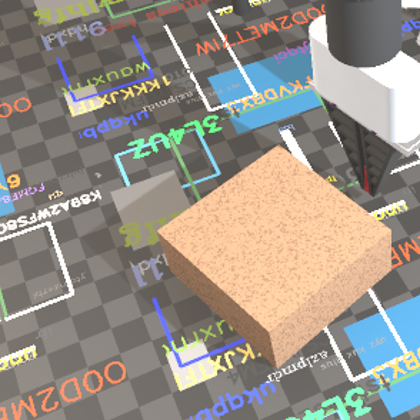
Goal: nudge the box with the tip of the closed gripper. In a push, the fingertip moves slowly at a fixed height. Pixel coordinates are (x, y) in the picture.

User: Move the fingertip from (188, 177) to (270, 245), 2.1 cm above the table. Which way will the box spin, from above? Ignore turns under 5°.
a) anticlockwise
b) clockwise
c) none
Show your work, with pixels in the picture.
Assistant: In the picture, it goes mostly right.
The center of mass is at (277, 251).
The push's line passes through the center of mass.
Pushing right, through the center of mass, slides it with almost no turn.
Answer: c
